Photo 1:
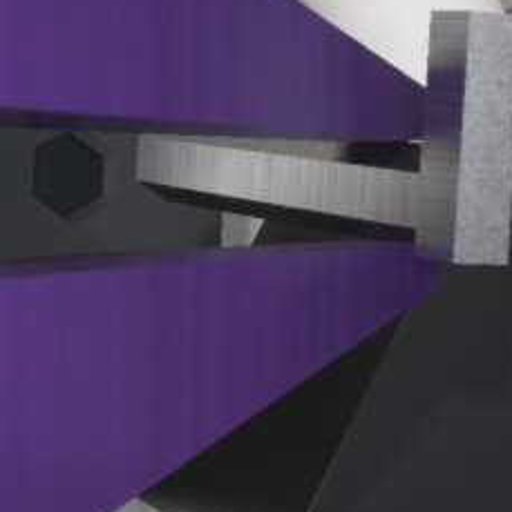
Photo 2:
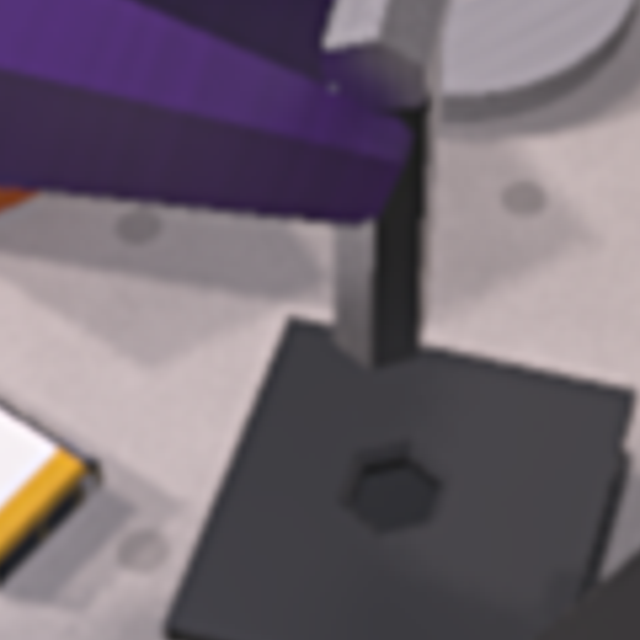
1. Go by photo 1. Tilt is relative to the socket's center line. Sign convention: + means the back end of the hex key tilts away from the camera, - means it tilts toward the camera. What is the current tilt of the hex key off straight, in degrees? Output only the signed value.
+4
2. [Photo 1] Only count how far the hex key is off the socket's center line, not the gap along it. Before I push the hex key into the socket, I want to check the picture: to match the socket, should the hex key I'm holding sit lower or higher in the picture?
lower
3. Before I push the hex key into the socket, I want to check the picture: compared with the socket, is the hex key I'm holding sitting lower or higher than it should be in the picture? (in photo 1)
higher
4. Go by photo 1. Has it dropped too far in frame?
No
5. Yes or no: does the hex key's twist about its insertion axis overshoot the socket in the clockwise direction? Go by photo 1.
No
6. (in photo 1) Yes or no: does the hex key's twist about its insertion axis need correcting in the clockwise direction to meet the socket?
Yes
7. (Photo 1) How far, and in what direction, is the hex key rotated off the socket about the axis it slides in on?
4 degrees counterclockwise
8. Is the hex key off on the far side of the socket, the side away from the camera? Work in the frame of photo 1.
No
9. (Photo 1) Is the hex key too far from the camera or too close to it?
Too close to the camera, by 1 mm.
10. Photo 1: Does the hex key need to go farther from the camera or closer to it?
Farther from the camera, by 1 mm.
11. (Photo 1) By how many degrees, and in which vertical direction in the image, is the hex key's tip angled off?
7° up
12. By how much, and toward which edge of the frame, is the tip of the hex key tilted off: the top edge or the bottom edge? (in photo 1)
7° toward the top edge
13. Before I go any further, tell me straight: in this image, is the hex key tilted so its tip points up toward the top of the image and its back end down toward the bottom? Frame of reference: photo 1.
Yes
